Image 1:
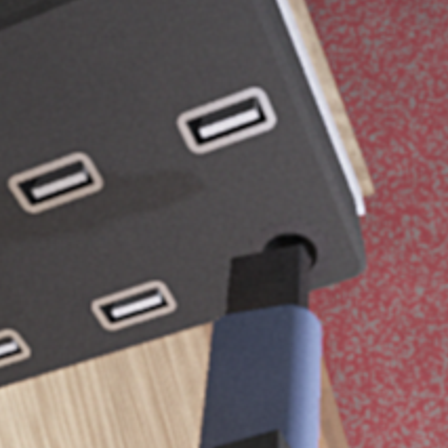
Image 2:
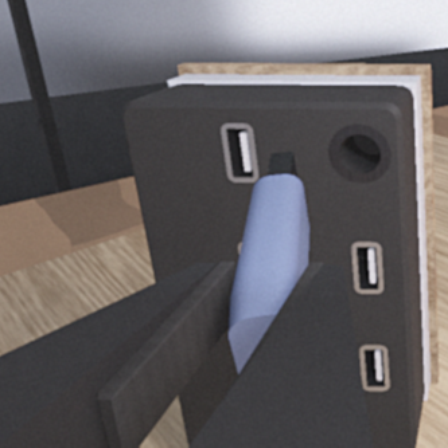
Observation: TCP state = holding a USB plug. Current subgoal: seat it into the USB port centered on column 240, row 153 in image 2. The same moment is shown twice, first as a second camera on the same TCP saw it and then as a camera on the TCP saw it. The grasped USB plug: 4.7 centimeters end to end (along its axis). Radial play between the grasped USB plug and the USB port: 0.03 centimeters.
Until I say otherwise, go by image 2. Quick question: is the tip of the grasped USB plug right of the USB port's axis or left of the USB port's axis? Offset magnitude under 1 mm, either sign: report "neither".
right
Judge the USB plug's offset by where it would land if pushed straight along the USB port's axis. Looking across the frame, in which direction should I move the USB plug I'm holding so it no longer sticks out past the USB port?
To the left.
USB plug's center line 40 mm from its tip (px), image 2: (270, 317)
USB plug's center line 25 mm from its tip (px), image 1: (260, 404)
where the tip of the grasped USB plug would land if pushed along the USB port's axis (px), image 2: (311, 151)
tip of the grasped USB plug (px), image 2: (286, 176)
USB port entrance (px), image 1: (226, 121)
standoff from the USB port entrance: 16.1 mm
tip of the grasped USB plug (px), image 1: (270, 258)
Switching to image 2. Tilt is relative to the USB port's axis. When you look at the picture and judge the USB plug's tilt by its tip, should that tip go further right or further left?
The tip should go further right.
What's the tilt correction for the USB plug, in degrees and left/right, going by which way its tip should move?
16° right
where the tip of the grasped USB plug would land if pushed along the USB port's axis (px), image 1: (269, 203)
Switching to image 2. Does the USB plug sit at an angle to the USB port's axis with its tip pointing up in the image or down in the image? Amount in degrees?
up, 11°
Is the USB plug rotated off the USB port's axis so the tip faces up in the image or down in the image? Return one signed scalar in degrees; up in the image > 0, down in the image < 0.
11
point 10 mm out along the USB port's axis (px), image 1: (224, 151)
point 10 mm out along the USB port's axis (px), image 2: (219, 168)
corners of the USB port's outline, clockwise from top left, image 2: (225, 128), (247, 128), (254, 177), (232, 177)
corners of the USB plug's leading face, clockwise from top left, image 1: (230, 256), (301, 243), (311, 259), (241, 272)
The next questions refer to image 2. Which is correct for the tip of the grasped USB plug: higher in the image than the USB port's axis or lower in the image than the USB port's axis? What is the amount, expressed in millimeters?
higher, 0.6 mm
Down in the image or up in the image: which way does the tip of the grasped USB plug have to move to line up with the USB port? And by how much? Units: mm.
down, 0.6 mm
